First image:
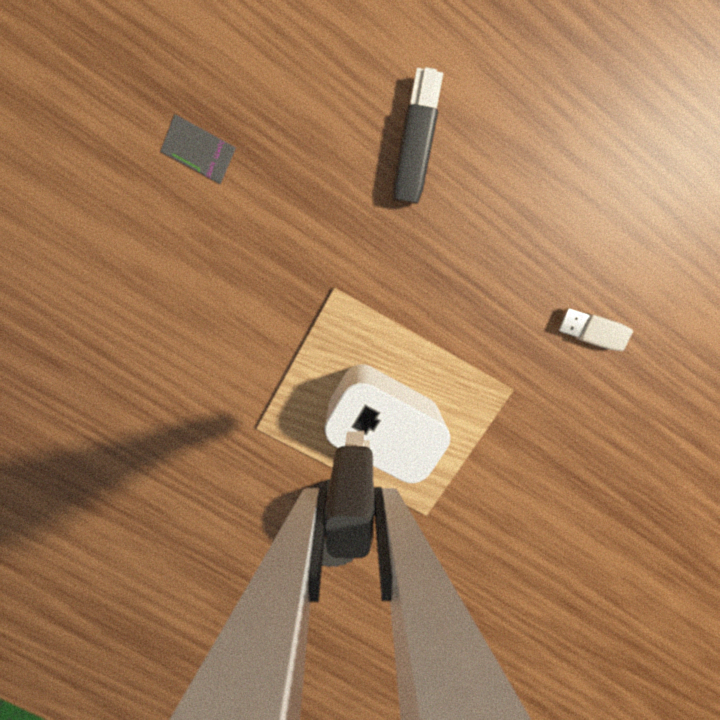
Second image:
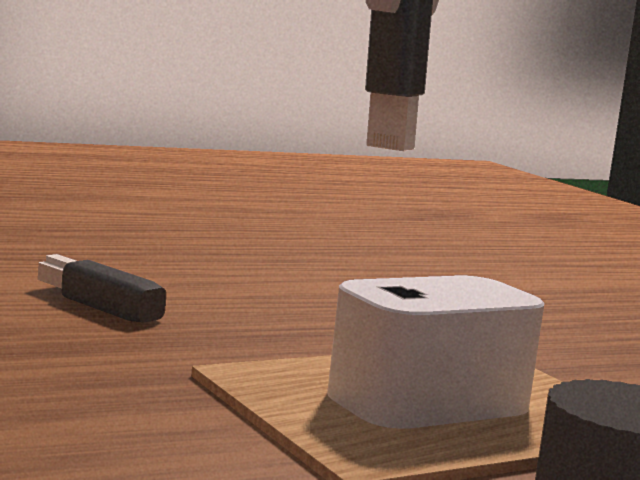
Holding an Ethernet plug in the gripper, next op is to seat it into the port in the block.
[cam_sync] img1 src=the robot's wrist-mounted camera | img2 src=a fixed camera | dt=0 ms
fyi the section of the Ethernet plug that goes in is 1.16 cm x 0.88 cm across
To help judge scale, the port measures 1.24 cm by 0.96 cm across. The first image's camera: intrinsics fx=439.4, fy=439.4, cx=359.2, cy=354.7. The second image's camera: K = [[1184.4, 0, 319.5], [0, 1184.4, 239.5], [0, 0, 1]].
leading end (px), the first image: (355,445)
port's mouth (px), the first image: (365,419)
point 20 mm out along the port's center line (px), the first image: (366,438)
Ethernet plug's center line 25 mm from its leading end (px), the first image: (352,478)
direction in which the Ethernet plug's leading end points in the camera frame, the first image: [0.02, -0.23, 0.97]
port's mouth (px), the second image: (402,292)
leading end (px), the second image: (390,147)
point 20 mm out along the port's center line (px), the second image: (410,223)
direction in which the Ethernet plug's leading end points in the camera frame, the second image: [-0.07, 0.98, 0.21]
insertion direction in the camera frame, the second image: [-0.10, 0.97, 0.20]
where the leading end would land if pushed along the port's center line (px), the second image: (373,290)
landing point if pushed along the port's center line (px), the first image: (355,406)
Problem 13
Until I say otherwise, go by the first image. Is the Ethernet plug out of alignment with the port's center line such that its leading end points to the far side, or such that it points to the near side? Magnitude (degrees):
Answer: far side, 1 degree
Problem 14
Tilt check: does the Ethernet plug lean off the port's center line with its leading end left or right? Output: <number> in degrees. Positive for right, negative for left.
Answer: 1
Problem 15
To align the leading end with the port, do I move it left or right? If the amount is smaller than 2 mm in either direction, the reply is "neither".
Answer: right
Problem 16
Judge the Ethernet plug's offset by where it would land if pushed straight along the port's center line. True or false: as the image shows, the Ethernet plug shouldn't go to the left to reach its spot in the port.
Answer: True
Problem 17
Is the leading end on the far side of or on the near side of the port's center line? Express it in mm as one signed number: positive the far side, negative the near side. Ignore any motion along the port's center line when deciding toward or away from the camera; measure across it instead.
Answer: -6.9
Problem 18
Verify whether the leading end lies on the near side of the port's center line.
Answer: yes
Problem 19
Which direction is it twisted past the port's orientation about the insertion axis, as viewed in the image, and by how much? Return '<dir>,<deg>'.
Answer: counterclockwise,29
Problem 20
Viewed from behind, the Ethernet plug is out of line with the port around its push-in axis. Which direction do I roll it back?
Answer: Clockwise
